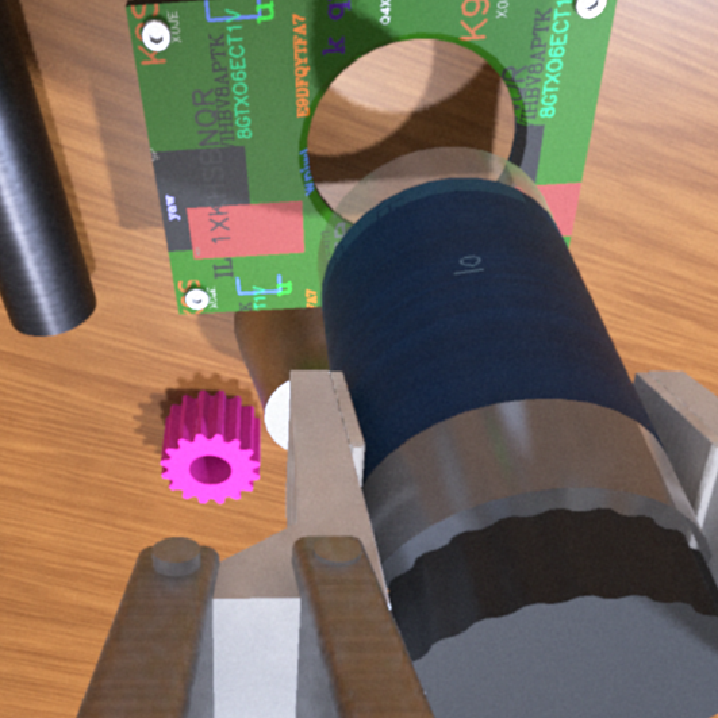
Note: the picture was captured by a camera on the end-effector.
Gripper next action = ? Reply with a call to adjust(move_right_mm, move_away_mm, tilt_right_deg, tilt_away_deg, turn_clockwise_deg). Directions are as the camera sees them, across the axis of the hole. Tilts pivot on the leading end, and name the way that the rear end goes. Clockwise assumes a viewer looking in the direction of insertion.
adjust(0.5, 0.3, -2, -1, 0)
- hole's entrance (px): (411, 151)
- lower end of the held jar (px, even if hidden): (431, 252)
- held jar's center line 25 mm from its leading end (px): (454, 331)
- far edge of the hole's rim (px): (430, 238)
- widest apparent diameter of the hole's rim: 217 px
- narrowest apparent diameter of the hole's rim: 191 px
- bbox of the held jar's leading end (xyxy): [327, 152, 538, 336]
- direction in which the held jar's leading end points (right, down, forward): [-0.03, -0.73, 0.69]
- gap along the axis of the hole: 41.3 mm
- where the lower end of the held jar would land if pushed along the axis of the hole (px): (409, 150)
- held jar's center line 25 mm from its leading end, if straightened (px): (449, 332)
